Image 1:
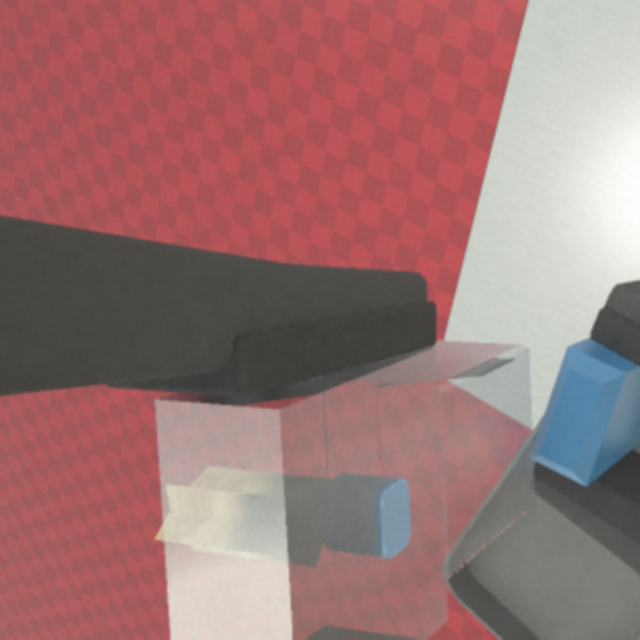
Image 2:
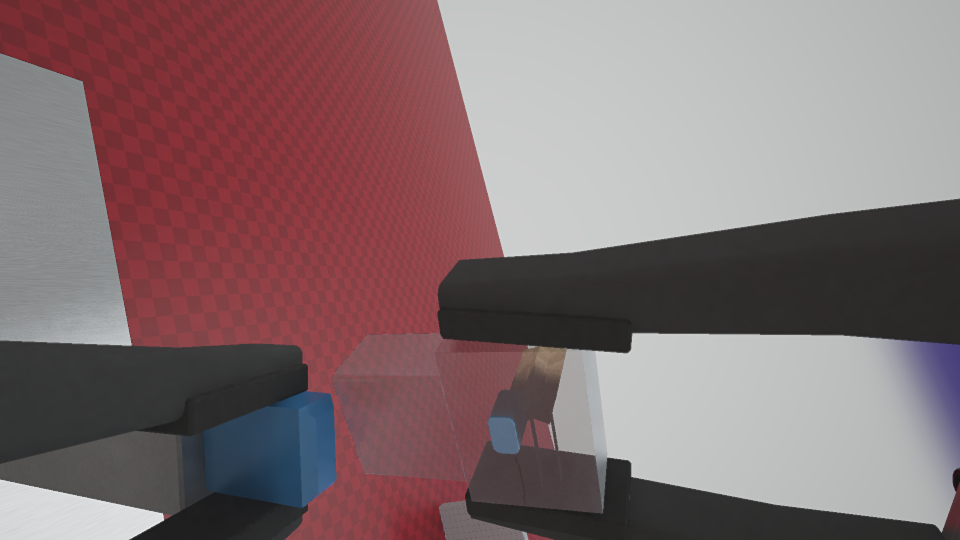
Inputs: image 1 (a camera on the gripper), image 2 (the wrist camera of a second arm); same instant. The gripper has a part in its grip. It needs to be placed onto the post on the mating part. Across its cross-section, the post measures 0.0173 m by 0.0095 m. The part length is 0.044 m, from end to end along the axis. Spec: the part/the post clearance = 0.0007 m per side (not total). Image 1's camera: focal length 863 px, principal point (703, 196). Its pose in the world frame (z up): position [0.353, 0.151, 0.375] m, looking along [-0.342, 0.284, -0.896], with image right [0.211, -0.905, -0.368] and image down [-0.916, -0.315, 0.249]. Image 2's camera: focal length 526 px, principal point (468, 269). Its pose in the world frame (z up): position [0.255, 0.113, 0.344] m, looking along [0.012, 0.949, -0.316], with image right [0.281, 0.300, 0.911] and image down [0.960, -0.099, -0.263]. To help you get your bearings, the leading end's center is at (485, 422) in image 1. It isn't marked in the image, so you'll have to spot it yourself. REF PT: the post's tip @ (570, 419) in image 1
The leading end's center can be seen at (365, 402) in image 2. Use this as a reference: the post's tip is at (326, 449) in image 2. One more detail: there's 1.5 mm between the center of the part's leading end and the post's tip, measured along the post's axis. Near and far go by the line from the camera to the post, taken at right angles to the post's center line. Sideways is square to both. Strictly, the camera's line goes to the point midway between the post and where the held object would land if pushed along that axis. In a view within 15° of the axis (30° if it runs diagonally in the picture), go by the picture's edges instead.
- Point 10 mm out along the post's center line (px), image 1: (537, 439)
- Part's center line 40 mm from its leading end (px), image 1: (263, 554)
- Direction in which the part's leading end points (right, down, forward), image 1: [0.29, -0.07, 0.95]
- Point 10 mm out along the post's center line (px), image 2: (376, 456)
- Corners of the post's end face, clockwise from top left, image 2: (315, 418), (333, 408), (336, 479), (318, 493)
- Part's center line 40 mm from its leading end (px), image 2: (570, 408)
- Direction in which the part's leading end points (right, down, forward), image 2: [-0.94, 0.06, 0.33]
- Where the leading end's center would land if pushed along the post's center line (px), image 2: (359, 402)
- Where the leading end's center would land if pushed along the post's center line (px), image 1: (490, 419)

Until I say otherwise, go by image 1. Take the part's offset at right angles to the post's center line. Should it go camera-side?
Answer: Yes.

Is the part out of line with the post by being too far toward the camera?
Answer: No

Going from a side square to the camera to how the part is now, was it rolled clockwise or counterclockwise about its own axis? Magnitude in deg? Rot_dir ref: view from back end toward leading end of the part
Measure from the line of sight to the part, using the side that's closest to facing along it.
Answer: Clockwise, 31°

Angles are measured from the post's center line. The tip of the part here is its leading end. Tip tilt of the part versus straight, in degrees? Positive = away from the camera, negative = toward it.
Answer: -3°

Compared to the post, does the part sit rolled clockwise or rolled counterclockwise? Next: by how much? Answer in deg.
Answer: Counterclockwise, 21°

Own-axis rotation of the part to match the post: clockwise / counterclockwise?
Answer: Clockwise

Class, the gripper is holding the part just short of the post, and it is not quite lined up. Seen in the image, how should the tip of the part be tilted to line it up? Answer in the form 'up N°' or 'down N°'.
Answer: down 2°

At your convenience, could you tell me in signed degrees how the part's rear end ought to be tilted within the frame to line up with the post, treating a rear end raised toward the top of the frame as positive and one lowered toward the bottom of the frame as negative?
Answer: +2°

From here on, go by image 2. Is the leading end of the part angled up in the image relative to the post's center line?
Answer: No

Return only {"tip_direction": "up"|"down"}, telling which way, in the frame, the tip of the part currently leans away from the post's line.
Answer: {"tip_direction": "down"}
